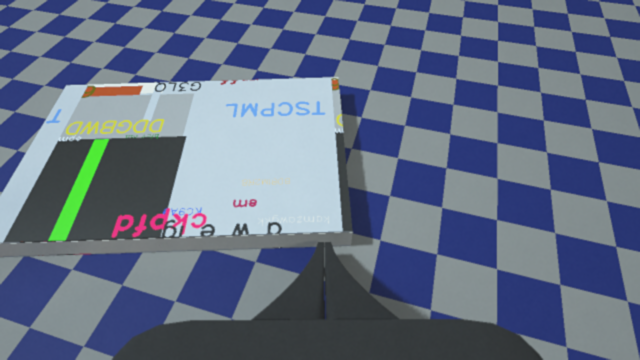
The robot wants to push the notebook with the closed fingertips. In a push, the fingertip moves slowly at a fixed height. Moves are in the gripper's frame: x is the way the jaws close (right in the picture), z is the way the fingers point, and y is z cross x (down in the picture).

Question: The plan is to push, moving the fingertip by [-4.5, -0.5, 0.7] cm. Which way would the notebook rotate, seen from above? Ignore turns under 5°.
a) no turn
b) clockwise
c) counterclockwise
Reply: a
